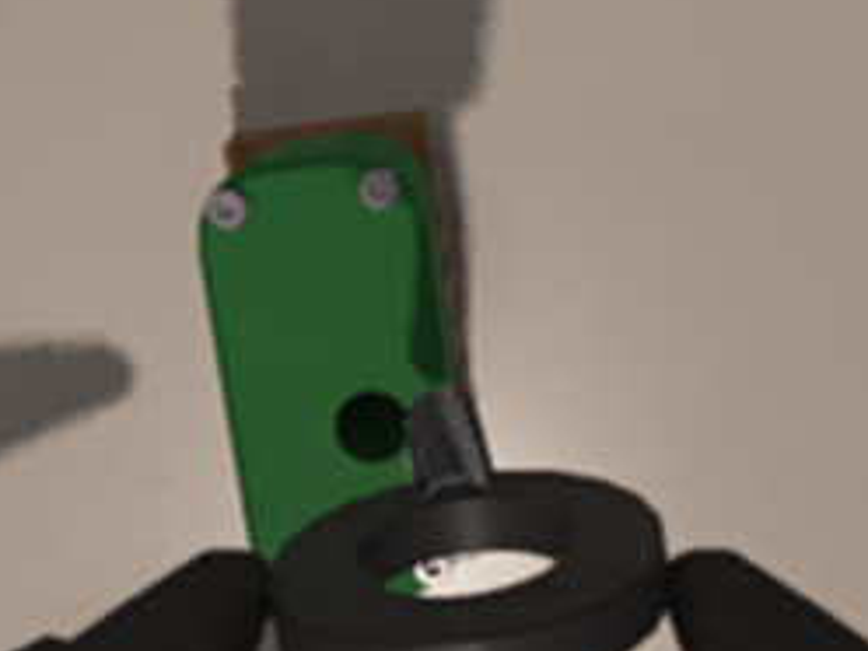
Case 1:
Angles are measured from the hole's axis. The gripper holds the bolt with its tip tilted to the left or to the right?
The tip is tilted to the left.

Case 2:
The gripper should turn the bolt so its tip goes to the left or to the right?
So the tip goes to the right.

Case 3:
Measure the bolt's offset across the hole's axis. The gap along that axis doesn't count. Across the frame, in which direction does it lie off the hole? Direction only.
right

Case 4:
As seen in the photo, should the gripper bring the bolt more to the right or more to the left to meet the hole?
It should bring it more to the left.

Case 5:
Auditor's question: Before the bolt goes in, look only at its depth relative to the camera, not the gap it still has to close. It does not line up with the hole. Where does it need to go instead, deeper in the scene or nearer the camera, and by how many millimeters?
Deeper in the scene, 5.1 mm
